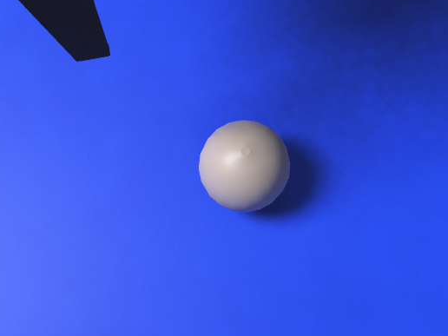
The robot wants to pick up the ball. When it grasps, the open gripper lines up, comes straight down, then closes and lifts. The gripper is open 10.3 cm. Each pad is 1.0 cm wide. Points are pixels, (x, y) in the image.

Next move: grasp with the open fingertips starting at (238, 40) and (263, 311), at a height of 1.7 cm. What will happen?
It's held firmly, and lifts cleanly.
